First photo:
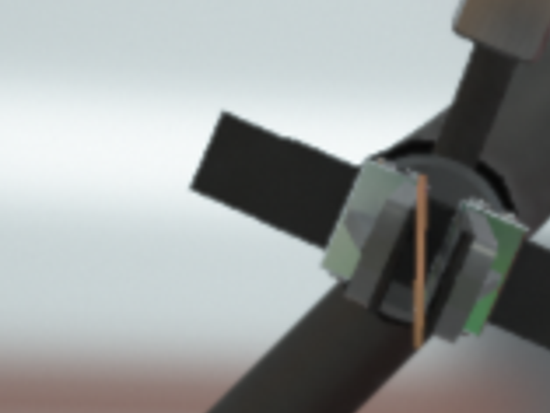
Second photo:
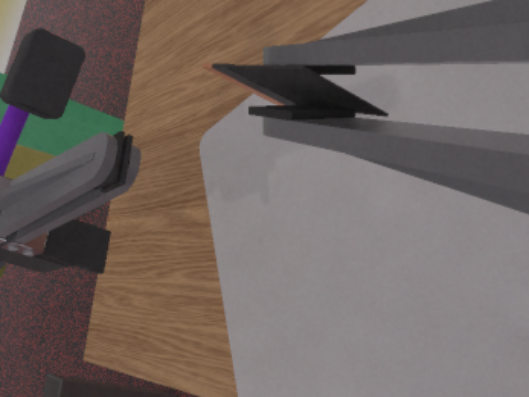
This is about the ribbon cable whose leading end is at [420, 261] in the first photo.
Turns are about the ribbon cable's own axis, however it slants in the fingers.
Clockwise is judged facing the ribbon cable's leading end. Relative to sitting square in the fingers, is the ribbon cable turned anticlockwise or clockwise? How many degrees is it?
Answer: anticlockwise, 23 deg
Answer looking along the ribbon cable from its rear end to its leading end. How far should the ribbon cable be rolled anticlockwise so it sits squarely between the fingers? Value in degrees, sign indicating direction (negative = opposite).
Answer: +23
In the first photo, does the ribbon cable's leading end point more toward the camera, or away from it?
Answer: toward
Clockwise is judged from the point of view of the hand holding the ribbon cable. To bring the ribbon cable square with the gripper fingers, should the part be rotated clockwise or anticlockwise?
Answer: anticlockwise
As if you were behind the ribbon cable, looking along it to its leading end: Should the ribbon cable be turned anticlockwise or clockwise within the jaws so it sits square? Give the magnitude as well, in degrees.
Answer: anticlockwise, 23 deg
